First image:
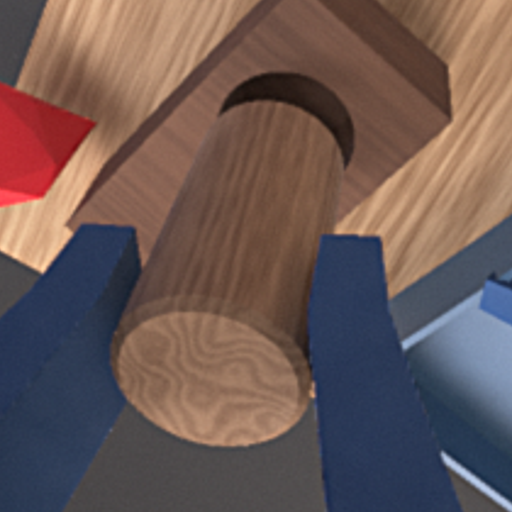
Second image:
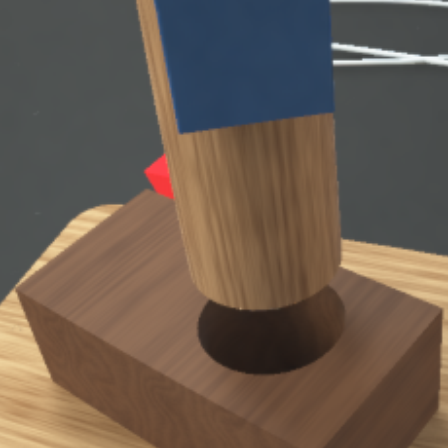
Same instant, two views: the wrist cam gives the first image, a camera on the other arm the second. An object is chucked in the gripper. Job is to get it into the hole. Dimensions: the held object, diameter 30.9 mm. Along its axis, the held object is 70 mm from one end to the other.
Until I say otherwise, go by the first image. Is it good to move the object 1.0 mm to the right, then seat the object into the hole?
Yes. It's already straight, so go ahead.
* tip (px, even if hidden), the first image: (272, 163)
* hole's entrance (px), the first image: (284, 135)
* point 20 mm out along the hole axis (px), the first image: (272, 178)
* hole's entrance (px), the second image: (271, 319)
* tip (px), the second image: (266, 264)
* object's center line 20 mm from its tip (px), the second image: (255, 182)
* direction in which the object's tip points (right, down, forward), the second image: [0.02, 0.73, 0.68]
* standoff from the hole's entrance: 14.5 mm
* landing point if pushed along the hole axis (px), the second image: (274, 316)
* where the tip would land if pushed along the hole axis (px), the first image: (281, 132)
